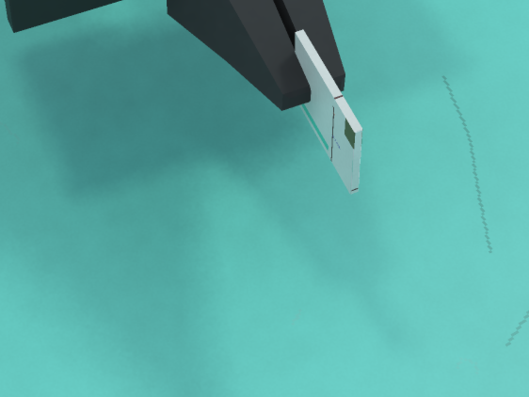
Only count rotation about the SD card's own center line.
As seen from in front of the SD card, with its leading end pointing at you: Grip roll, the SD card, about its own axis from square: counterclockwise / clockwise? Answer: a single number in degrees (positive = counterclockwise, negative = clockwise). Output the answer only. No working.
2
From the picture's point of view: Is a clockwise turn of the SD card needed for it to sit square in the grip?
Yes
